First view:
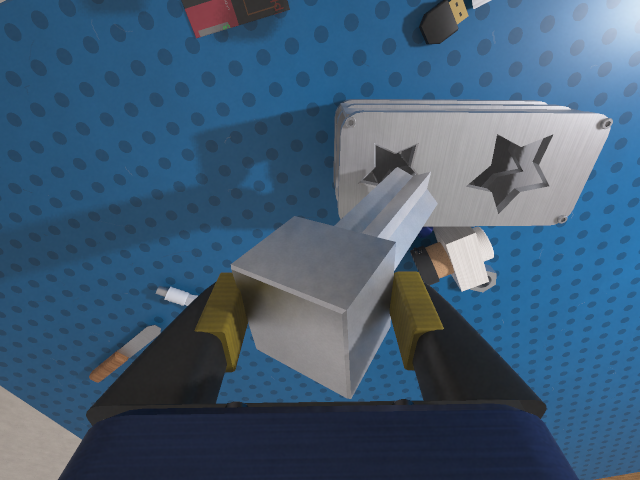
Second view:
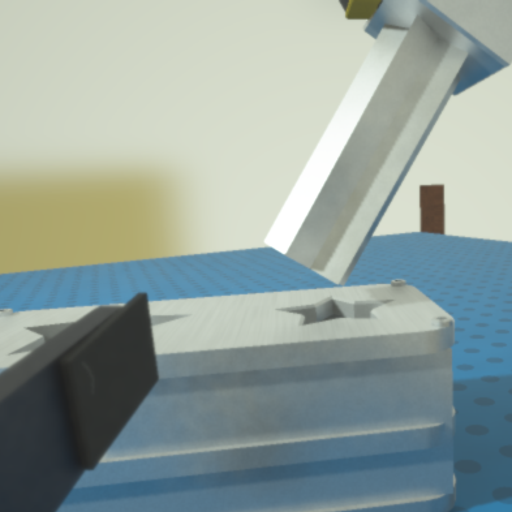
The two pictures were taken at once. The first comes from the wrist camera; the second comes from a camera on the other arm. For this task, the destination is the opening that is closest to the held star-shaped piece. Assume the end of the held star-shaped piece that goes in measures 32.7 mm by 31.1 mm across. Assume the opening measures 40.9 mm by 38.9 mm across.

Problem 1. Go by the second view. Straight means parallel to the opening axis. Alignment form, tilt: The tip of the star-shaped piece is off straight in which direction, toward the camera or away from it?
The tip is off straight by 7° toward the camera.
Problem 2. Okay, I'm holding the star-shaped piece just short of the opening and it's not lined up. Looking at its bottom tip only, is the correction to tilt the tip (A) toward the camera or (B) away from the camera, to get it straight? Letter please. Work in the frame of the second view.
B
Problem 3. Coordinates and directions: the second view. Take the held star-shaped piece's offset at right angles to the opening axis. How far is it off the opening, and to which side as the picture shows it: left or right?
9.4 mm to the left
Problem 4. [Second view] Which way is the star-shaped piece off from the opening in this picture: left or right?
left
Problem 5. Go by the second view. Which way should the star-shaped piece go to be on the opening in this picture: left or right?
right
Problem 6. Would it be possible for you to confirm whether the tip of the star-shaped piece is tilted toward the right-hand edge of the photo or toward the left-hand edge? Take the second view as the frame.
It is tilted toward the left-hand edge.
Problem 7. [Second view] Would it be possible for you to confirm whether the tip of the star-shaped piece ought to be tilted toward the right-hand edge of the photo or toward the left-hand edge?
It ought to be tilted toward the right-hand edge.
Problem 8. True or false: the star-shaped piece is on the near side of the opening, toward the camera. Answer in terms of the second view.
False
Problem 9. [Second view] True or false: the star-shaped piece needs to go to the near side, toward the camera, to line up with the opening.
True
